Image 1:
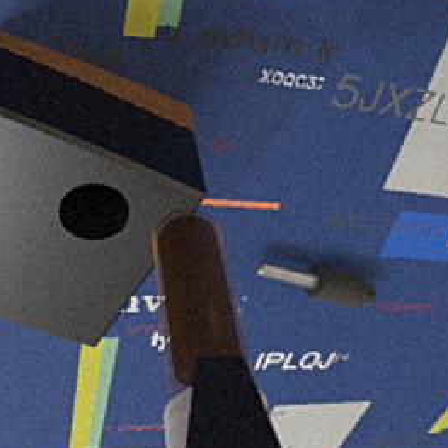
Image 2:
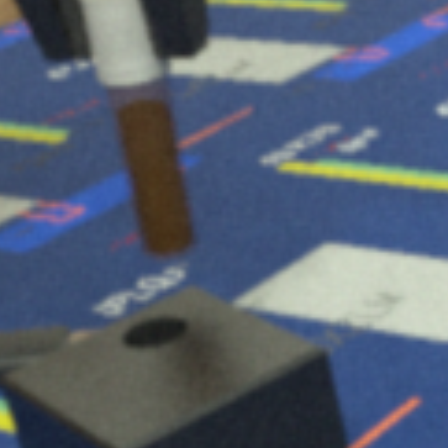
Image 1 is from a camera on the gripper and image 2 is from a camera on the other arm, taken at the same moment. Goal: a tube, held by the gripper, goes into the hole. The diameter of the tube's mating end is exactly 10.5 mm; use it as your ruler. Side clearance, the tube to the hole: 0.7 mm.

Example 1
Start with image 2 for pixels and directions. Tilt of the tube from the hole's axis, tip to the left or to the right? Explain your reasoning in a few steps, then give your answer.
Tip at x=170, y=248
30 mm back along its center line: x=137, y=87
If it were straight, that would be at x=128, y=89
The difference has a component of 9.4 px to the right
At about 5.9 px/mm, that's 9.4 / 5.9 = 1.6 mm
Its rear end leans asin(1.6 / 30) = 3° that way, so its tip points to the left
Answer: Left

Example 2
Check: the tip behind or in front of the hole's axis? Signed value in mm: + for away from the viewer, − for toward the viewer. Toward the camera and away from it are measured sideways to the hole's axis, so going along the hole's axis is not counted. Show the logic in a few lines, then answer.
Image 2: tip at x=170, y=248, hole at x=155, y=332
Image 1: tip at x=185, y=232, hole at x=94, y=212
Let g be the gap along the axis, d the offset away from image 2's camera, and s the offset to the right in image 2
s ≈ 6.5 mm
In image 2 it looks 13.6 mm out along the axis: 0.9 g + 0.43 d = 13.6
In image 1 it looks 2.6 mm out along the axis: 0.59 g - 0.52 d + 0.62 s = 2.6
Solving: g = 8.9 mm, d = 12.9 mm
Answer: +12.9

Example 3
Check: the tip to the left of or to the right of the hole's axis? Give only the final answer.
Right
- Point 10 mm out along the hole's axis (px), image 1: x=93, y=250
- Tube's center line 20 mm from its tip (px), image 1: x=202, y=330
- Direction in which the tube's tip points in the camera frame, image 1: [-0.05, -0.78, 0.62]
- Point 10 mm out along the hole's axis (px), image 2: x=141, y=281
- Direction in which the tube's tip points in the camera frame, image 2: [0.13, 0.83, 0.54]
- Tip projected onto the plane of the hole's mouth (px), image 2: x=182, y=293
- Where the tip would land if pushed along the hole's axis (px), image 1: x=180, y=199
